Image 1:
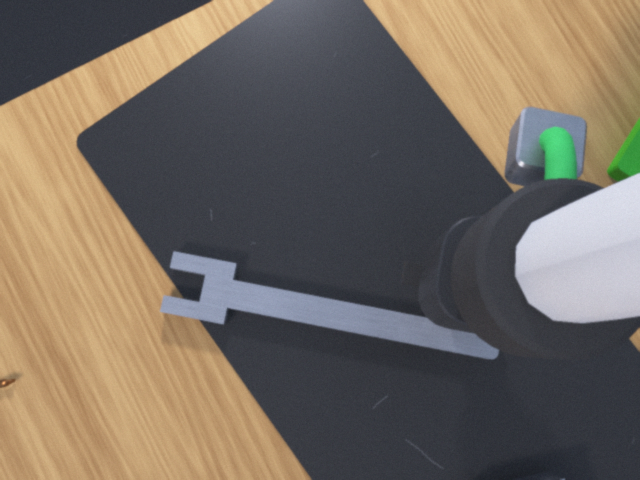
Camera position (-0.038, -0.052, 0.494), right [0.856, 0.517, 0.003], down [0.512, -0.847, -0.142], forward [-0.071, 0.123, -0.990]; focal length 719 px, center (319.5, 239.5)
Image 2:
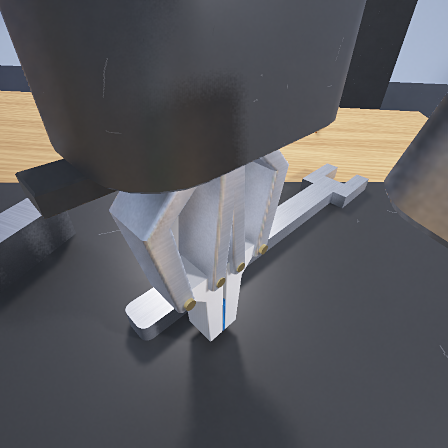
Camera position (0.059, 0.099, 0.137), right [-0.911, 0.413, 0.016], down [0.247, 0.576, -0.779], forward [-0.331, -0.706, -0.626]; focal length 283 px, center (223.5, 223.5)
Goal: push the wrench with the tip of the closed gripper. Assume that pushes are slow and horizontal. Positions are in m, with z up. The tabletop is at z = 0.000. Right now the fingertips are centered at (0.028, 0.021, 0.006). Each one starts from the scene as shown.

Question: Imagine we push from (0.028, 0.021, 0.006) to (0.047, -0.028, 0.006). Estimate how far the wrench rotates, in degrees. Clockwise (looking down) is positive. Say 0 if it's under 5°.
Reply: 18

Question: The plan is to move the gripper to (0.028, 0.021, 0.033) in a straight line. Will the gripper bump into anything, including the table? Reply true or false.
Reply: false

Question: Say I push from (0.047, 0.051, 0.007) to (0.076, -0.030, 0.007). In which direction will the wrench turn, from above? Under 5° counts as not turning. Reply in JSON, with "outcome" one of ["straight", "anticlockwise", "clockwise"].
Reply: {"outcome": "clockwise"}
